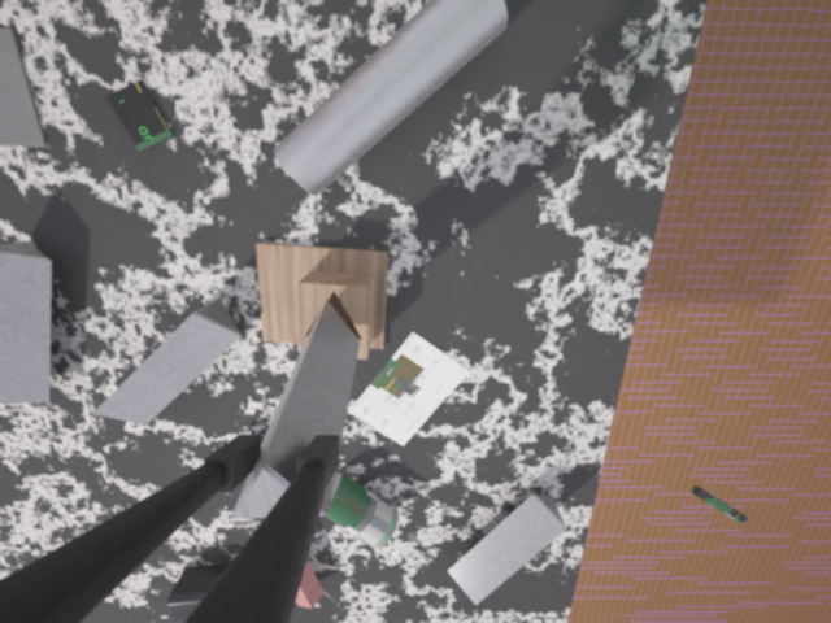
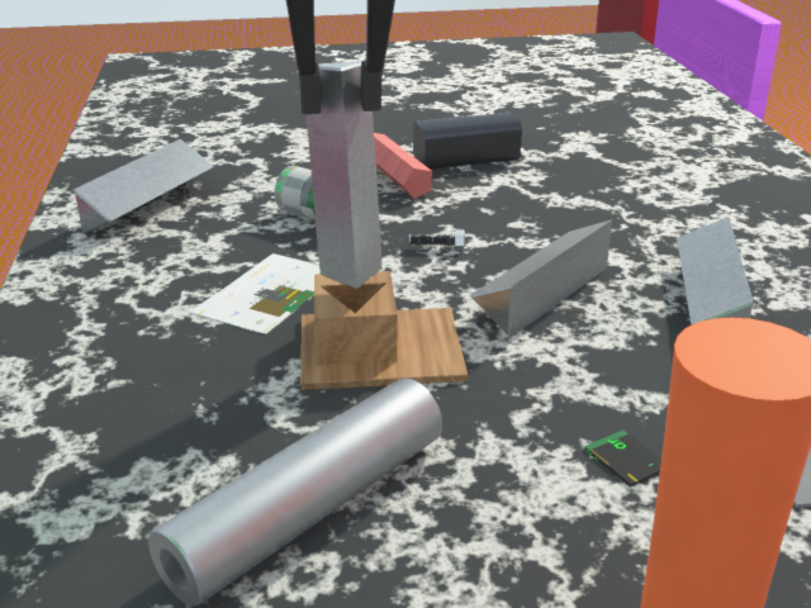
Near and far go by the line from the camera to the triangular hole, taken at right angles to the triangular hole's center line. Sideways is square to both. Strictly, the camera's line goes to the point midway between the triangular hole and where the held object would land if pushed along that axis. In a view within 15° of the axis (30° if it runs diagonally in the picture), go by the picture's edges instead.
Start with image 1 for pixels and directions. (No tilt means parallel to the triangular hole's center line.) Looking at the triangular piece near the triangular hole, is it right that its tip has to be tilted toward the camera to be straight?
No

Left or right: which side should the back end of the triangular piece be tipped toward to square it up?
Left

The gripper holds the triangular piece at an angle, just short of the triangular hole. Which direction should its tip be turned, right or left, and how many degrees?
Right, 6 degrees

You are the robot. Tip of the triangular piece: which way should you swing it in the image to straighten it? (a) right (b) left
a

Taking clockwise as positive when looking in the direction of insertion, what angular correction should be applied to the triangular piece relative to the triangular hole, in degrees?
4°

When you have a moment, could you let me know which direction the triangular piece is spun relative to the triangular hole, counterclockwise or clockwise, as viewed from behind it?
Counterclockwise

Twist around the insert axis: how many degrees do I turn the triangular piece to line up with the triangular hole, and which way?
4°, clockwise
